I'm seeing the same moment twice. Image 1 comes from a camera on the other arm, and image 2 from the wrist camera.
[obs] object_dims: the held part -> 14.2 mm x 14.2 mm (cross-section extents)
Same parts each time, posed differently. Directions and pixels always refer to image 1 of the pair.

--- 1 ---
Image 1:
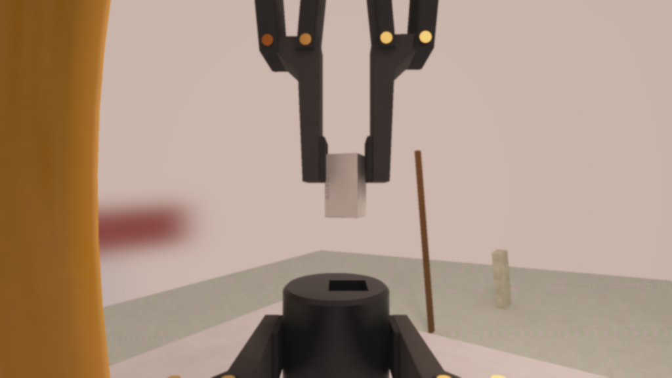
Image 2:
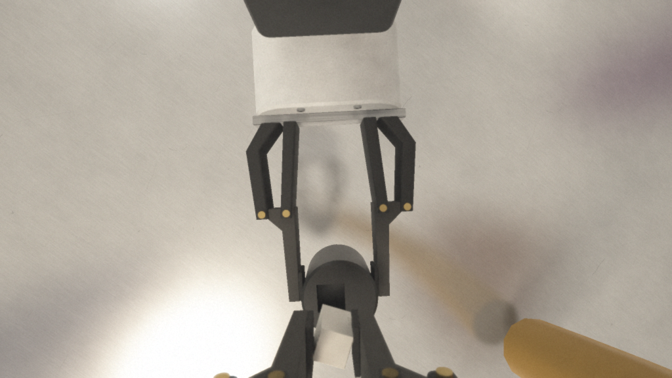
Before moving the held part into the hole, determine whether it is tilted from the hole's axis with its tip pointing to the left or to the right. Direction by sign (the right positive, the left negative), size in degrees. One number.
0
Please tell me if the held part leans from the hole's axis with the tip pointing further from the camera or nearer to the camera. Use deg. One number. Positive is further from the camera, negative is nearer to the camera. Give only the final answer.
0
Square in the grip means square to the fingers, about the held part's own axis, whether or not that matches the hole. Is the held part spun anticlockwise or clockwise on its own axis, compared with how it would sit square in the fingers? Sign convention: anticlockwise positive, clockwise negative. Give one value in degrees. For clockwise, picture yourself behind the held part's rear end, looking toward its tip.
-17
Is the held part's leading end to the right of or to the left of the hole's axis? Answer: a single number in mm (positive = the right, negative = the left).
-0.7
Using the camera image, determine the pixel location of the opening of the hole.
[347, 285]
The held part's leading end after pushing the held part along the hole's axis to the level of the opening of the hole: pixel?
[346, 284]

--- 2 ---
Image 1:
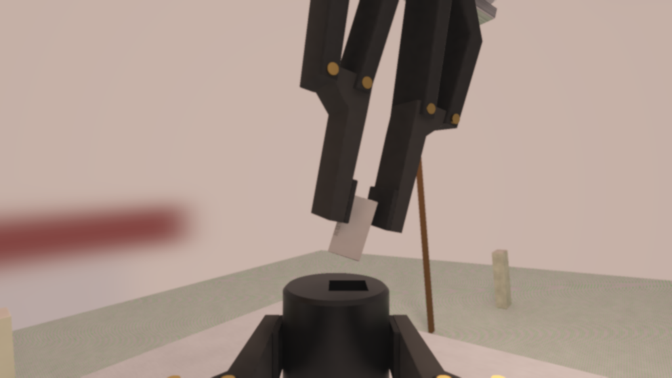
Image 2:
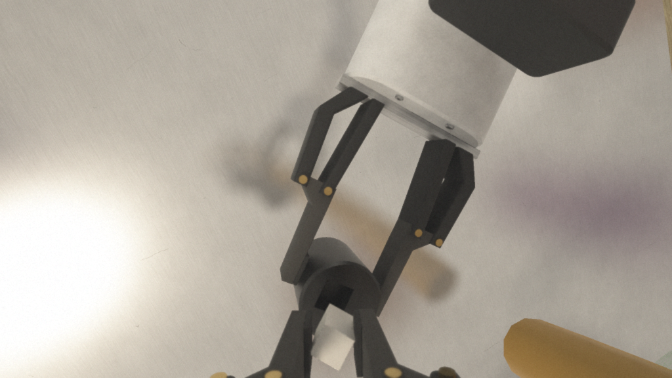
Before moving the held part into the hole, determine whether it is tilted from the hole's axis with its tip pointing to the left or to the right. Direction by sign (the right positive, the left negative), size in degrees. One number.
-17
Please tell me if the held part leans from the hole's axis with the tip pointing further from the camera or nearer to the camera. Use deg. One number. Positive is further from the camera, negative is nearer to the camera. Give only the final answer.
0
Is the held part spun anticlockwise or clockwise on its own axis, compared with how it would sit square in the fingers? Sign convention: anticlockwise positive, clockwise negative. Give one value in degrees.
-29
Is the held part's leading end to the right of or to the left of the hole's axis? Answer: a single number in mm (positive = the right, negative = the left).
-1.8
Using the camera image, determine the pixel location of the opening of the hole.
[347, 285]
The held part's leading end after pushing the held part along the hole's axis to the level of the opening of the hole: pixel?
[343, 280]

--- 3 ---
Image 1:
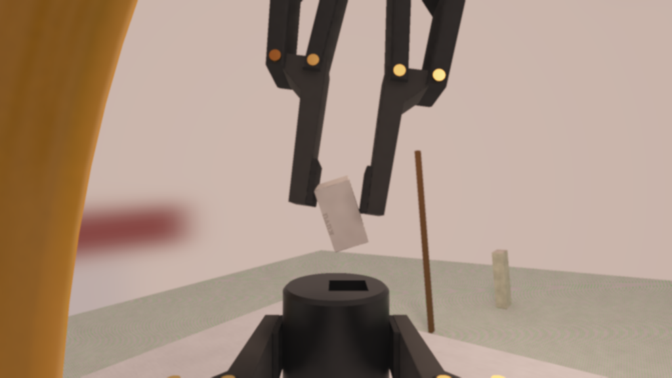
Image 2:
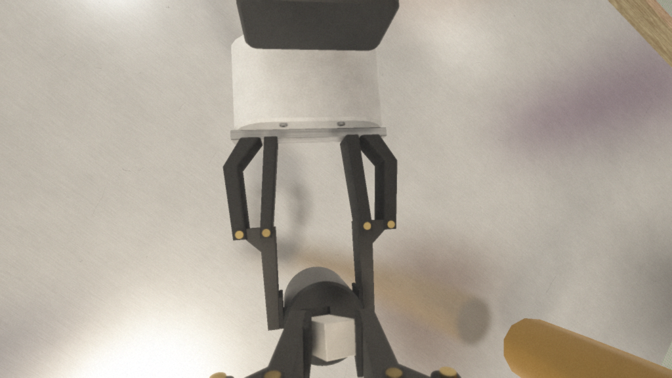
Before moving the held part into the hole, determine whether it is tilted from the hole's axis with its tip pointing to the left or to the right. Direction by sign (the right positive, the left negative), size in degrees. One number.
17
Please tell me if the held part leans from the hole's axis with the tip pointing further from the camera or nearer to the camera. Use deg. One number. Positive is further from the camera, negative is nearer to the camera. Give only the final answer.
11
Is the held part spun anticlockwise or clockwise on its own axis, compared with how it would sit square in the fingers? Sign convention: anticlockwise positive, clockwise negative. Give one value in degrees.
4
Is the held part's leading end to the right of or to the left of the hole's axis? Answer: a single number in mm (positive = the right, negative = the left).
1.5
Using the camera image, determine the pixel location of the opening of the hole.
[347, 285]
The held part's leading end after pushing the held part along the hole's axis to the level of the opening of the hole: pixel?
[351, 286]

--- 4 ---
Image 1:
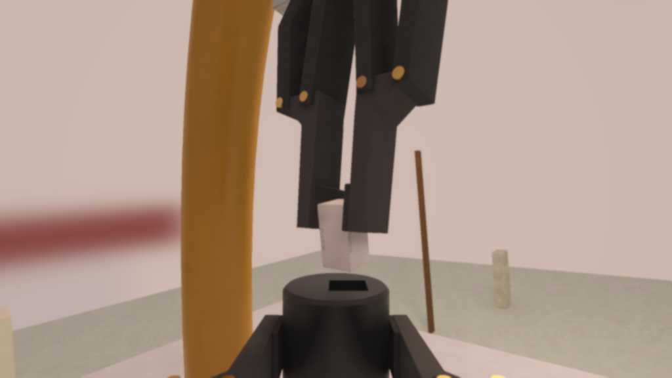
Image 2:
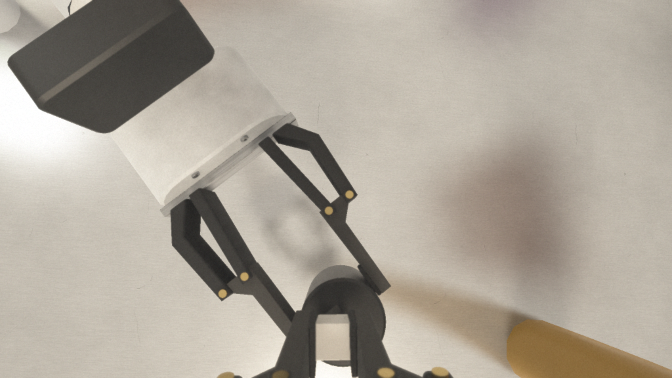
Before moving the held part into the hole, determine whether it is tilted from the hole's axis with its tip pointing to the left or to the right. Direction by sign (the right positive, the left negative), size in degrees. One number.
4
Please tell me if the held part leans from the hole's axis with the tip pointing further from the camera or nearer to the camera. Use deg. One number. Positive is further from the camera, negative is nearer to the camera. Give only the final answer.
7
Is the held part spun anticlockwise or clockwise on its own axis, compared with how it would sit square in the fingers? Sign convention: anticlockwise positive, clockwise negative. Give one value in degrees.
0
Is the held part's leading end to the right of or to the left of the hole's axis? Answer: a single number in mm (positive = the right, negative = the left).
-0.6
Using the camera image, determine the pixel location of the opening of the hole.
[347, 285]
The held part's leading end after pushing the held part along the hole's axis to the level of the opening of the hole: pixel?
[346, 286]
